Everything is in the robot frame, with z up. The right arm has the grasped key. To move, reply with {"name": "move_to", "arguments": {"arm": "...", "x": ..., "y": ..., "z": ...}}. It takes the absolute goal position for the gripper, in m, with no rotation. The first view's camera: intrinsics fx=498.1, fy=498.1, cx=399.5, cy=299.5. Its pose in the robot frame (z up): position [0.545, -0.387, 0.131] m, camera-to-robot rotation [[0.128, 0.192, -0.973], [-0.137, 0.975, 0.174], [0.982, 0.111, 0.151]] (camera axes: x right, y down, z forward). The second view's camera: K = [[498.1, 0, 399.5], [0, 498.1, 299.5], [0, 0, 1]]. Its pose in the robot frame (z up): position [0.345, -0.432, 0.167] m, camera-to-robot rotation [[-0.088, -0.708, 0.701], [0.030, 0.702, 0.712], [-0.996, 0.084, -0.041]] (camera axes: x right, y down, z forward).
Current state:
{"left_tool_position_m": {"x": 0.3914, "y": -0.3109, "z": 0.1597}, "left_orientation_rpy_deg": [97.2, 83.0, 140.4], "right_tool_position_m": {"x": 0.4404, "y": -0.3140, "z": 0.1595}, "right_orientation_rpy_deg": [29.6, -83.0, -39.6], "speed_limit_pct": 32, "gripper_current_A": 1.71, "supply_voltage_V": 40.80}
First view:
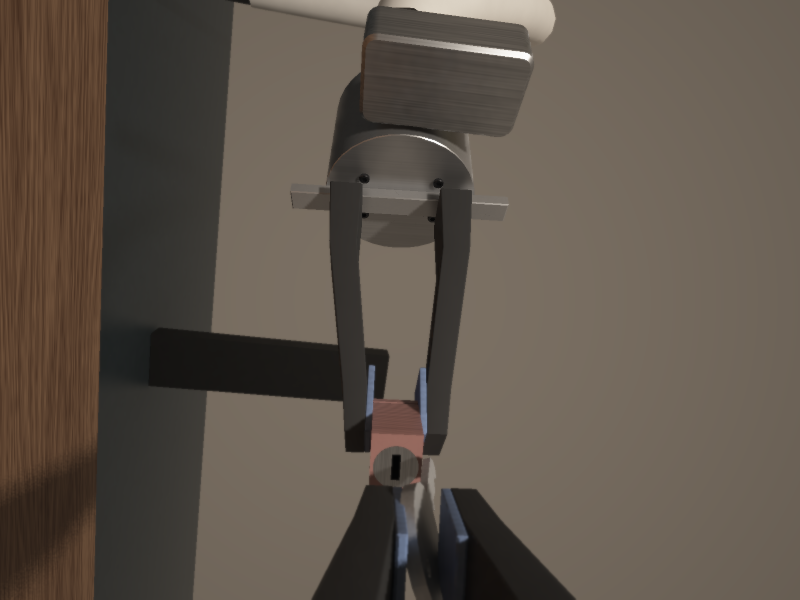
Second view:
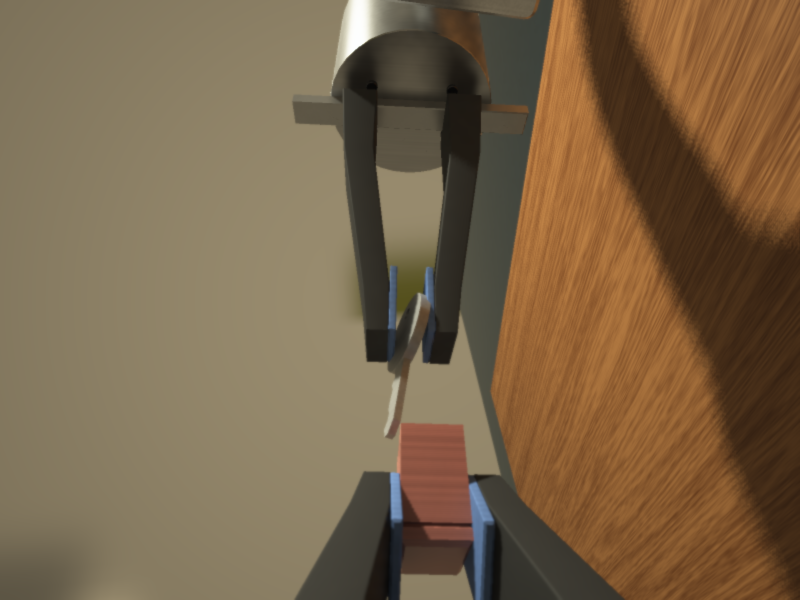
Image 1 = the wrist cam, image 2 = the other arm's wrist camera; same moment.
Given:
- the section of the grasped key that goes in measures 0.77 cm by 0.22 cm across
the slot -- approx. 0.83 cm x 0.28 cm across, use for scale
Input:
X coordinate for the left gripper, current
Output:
0.3914
